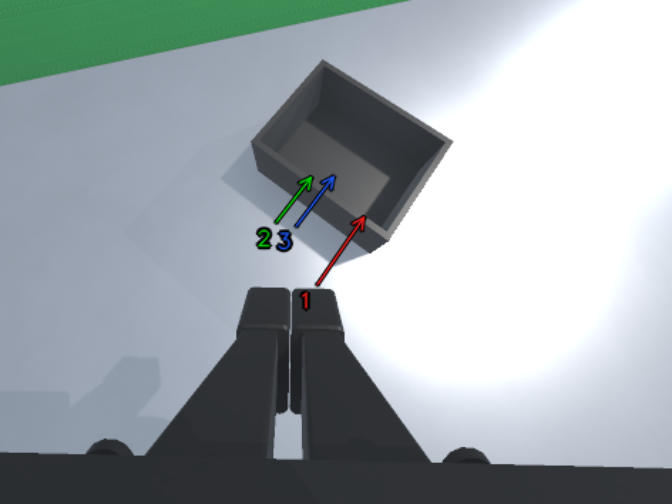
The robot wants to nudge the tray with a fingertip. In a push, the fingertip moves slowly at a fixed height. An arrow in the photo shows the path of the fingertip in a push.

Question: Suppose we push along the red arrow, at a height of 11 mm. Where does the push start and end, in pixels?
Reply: From (317, 284) to (363, 217)

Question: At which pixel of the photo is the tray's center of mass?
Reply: (345, 160)

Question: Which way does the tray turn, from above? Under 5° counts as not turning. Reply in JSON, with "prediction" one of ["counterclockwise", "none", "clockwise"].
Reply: {"prediction": "counterclockwise"}
